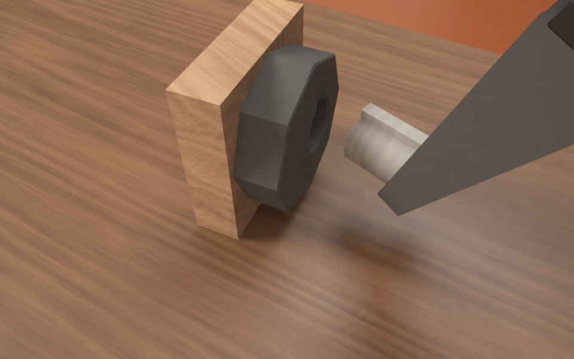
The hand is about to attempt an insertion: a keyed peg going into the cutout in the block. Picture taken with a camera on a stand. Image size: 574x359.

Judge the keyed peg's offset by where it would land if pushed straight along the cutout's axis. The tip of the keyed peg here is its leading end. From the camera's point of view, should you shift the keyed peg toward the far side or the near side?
The far side
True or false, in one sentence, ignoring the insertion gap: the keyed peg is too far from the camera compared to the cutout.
False, it is not too far from the camera.
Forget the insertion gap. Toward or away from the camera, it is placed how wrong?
Too much toward the camera
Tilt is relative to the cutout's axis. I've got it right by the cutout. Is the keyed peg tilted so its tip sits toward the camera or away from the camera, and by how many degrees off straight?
Tip away from the camera, 13°
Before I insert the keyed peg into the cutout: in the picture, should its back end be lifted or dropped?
Lifted
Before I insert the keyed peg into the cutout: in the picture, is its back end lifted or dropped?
Dropped
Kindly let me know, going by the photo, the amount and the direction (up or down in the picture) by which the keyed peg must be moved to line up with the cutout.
Down, 1.1 mm
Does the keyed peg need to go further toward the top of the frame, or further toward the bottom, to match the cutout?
Further toward the bottom
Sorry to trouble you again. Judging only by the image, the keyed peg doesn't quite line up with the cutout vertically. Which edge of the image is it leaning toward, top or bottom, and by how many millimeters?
Top, 1.1 mm
